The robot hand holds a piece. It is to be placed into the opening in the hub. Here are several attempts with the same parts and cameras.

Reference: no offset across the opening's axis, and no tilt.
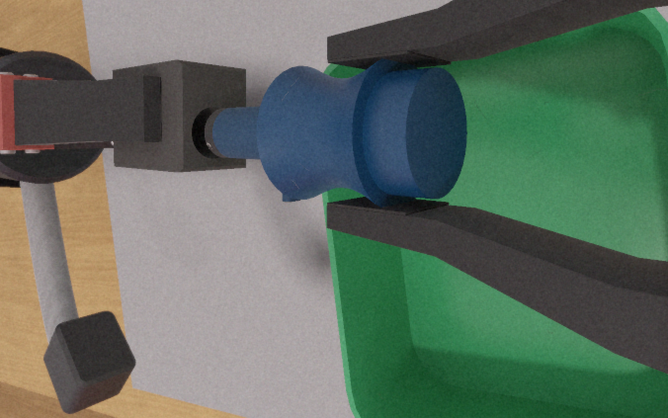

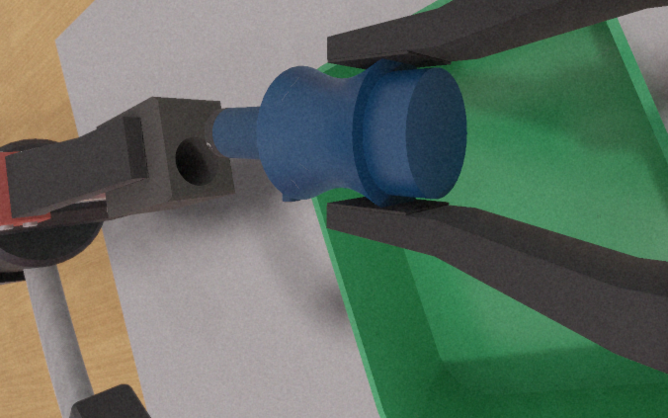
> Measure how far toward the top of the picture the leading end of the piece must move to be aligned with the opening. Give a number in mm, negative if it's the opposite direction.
-5.2
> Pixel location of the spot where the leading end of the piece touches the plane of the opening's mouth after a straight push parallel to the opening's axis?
(194, 144)

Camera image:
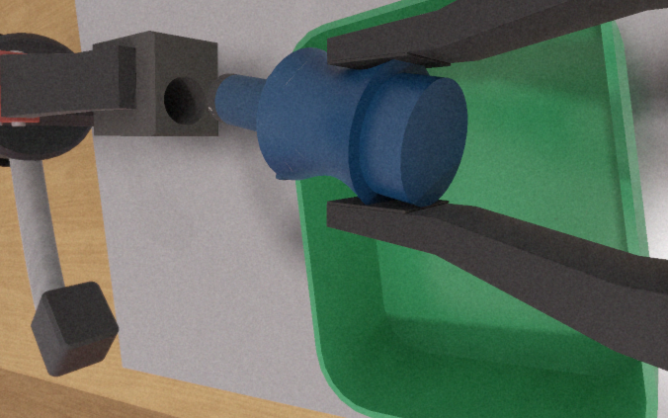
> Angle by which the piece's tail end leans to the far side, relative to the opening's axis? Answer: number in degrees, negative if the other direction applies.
-2
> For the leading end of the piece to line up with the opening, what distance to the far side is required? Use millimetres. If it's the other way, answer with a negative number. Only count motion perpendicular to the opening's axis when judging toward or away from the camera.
-0.1
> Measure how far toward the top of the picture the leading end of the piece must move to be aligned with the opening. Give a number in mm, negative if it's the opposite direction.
0.0
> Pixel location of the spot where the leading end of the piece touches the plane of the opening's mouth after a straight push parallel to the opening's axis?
(185, 100)

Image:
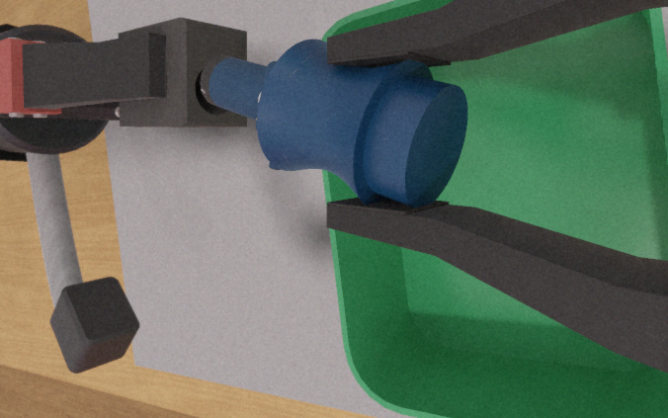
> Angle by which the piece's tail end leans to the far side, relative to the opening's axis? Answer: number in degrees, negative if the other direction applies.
1
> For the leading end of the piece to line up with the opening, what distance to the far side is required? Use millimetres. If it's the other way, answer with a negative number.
6.9
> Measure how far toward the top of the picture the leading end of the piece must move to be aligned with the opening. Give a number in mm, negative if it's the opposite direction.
-2.7
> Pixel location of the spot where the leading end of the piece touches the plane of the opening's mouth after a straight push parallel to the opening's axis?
(196, 82)

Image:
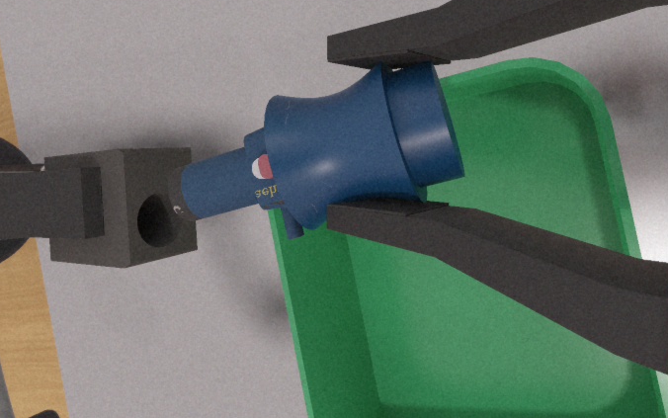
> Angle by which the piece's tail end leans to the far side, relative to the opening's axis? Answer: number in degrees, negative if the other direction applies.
14
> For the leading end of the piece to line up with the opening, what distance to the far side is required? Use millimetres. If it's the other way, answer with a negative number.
4.8
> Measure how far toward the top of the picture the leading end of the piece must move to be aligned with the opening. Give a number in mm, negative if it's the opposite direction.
-6.7
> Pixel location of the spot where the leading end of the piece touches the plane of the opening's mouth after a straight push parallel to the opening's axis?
(147, 195)

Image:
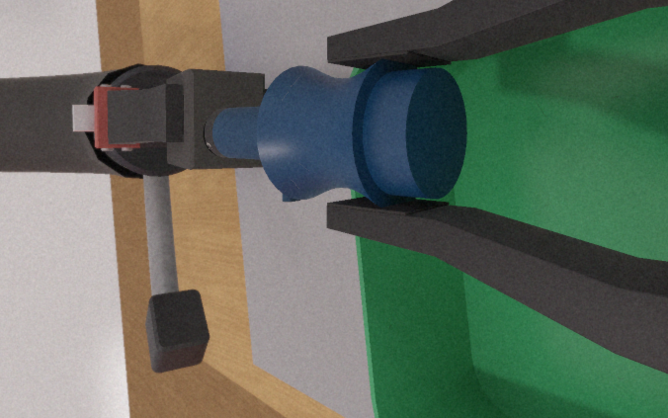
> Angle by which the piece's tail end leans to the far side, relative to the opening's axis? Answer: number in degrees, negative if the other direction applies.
21
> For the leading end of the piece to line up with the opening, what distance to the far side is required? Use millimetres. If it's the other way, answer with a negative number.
5.3
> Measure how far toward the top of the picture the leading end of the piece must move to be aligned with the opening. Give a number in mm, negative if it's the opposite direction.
-0.4
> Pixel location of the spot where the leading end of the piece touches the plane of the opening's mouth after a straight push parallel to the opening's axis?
(210, 132)

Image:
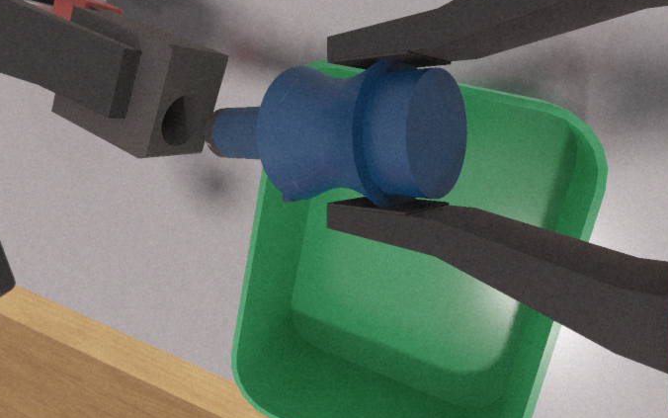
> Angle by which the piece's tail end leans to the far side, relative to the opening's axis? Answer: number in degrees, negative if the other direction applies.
-21
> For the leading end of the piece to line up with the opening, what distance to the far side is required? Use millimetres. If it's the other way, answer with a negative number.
-8.0
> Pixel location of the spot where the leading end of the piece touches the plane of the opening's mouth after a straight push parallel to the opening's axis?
(201, 122)

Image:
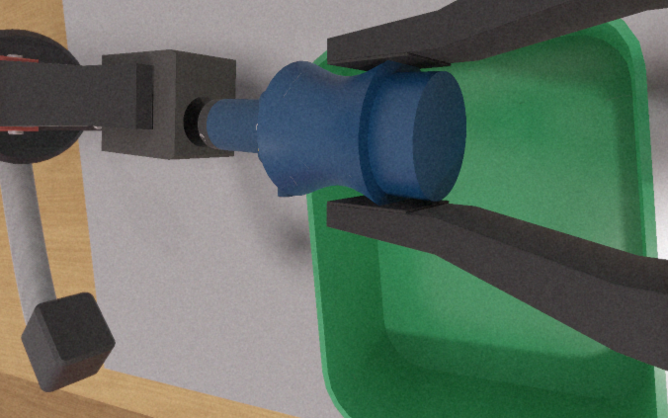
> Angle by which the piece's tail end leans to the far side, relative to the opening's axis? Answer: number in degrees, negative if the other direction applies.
0
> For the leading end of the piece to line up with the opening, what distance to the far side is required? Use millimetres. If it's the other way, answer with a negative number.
3.7
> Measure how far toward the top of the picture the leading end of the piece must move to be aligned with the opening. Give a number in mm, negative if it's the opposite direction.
0.4
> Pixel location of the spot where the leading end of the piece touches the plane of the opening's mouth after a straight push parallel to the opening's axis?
(194, 122)
